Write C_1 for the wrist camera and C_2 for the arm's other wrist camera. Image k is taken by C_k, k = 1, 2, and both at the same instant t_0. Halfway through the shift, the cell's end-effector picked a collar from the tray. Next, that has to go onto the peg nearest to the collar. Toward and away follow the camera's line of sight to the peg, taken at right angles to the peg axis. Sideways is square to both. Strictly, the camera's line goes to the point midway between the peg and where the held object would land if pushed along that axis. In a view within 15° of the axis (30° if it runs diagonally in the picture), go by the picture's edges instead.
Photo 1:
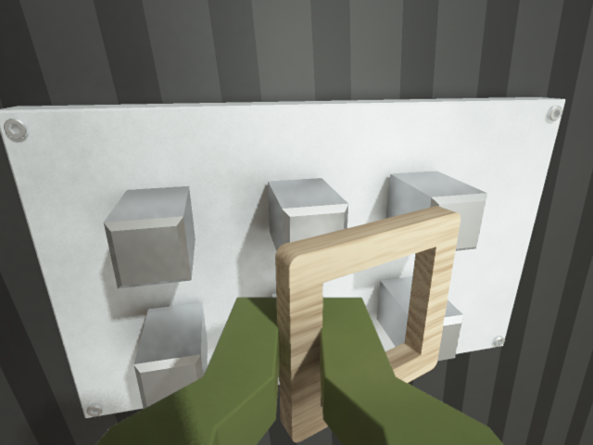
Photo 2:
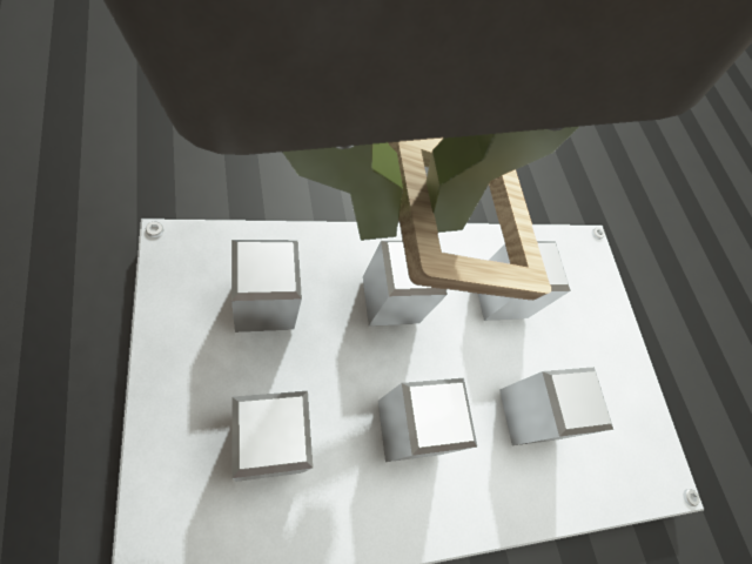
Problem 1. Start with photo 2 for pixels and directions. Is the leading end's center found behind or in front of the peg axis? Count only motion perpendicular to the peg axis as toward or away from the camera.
in front
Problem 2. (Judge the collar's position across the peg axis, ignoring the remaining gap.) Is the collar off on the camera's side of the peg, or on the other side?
the camera's side
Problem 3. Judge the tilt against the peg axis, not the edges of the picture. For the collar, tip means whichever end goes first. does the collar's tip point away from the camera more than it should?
no
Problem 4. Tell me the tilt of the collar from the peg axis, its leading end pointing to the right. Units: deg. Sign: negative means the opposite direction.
-13.0
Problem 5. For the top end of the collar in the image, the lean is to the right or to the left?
right
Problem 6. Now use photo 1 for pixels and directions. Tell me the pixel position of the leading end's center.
[363, 311]
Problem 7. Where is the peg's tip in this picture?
[317, 240]
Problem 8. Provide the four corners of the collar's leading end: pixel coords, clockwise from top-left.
[274, 245], [441, 204], [420, 354], [279, 425]
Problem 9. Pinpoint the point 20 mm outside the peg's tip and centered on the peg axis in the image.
[336, 270]
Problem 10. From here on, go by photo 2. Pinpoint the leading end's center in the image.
[461, 219]
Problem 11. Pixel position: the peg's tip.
[415, 264]
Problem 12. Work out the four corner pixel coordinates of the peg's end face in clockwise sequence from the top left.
[388, 242], [434, 242], [443, 287], [395, 288]
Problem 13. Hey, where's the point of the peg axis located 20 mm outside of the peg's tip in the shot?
[435, 236]
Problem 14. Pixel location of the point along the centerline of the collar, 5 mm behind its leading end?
[473, 210]
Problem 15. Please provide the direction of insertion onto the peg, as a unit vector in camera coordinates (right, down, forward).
[-0.24, 0.41, 0.88]
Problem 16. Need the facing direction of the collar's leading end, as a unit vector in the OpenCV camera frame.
[-0.52, 0.41, 0.75]
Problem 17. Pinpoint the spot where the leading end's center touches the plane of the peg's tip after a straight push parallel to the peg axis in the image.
[421, 272]
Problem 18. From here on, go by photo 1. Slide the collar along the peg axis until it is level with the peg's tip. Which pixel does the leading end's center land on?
[322, 247]
